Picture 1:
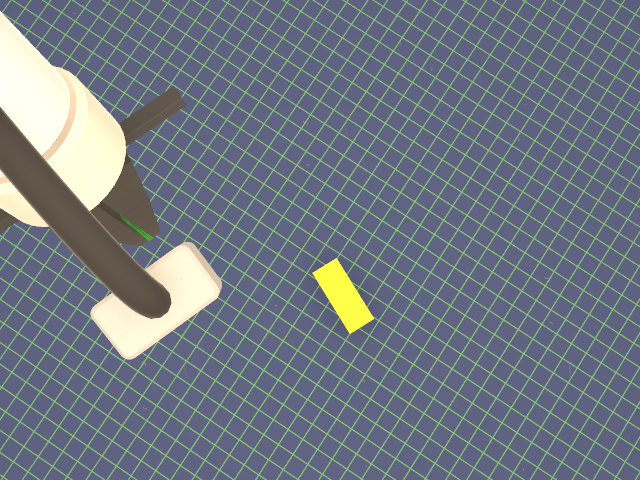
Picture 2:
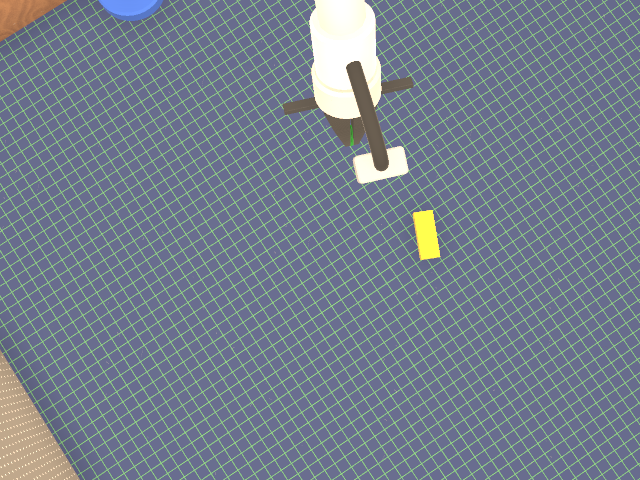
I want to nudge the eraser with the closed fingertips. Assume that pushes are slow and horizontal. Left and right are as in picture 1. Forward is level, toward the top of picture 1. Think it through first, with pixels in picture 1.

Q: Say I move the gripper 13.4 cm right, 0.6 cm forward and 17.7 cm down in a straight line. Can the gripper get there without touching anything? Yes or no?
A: Path of the gripper's tip: (149, 237) to (354, 248)
Height above the table: 15.1 cm to -2.6 cm
After 18.9 cm, a finger hits the table at (331, 245).
Answer: No
